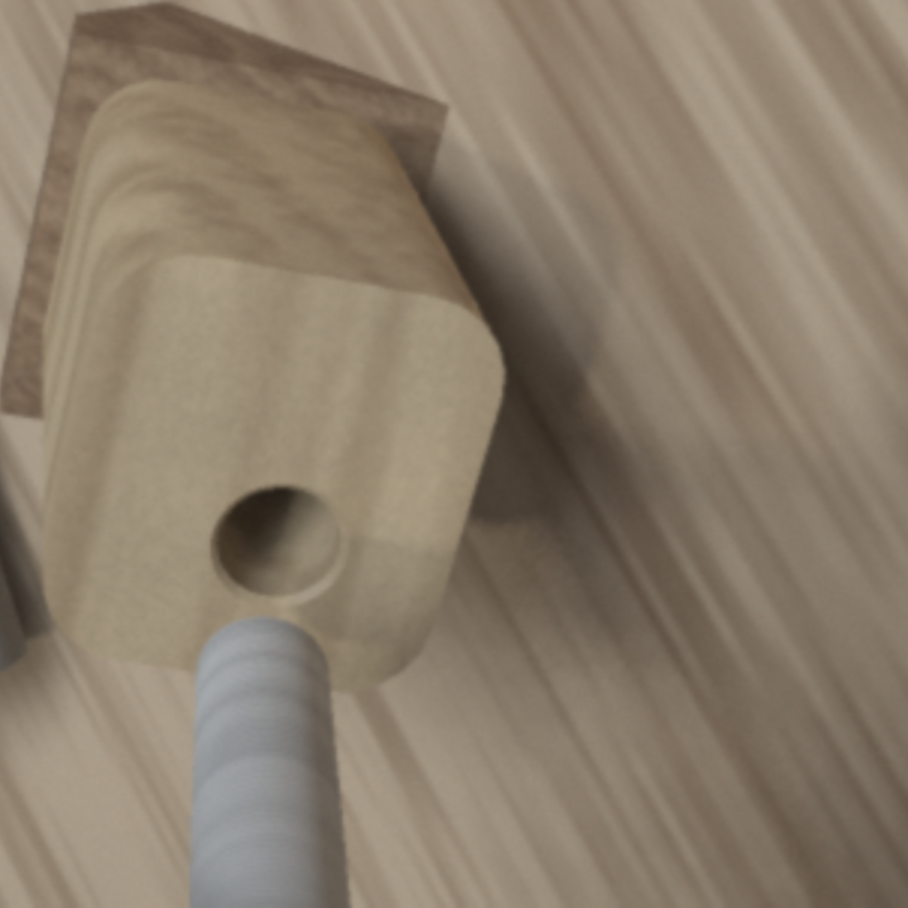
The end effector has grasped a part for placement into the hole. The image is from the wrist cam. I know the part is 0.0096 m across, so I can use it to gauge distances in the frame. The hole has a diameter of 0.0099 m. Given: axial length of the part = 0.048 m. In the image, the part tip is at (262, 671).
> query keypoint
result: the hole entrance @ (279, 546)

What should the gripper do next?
Swing the part's back end 5 degrees right and 4 degrees farther from the camera, pivoting on its tip. Shift the part 3.2 mm right and 0.8 mm closer to the camera. Then push it straight in.
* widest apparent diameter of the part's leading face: 115 px
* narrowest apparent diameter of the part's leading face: 101 px
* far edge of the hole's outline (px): (290, 599)
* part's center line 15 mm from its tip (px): (266, 793)
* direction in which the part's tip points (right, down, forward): [0.04, -0.29, 0.96]
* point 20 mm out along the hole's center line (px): (313, 692)
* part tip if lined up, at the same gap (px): (304, 653)
